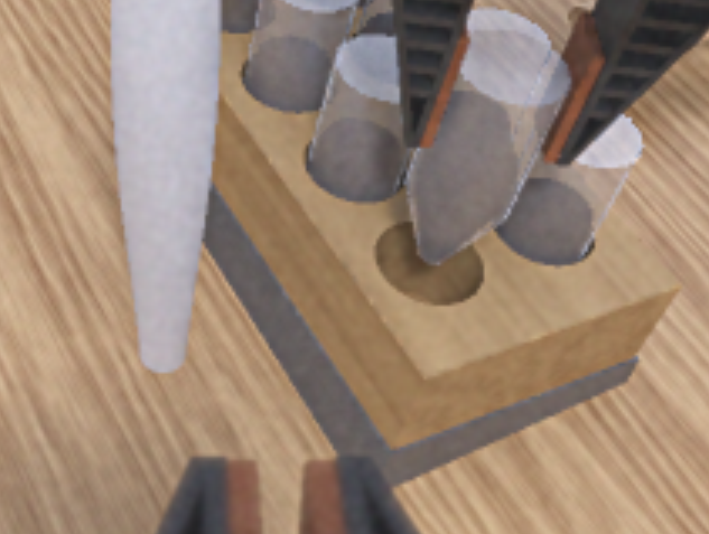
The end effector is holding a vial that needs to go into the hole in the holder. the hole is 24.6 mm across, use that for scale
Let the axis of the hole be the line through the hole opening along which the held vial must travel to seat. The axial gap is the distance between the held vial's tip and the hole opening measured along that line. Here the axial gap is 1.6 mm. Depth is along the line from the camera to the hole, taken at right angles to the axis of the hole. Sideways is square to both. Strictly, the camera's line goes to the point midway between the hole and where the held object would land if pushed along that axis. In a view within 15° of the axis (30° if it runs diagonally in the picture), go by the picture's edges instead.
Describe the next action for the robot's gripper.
It's lined up and straight, so push it straight in.
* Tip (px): (431, 255)
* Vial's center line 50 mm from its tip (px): (505, 82)
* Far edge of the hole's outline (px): (444, 226)
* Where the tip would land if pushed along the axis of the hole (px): (429, 260)
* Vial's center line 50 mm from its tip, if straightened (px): (503, 82)
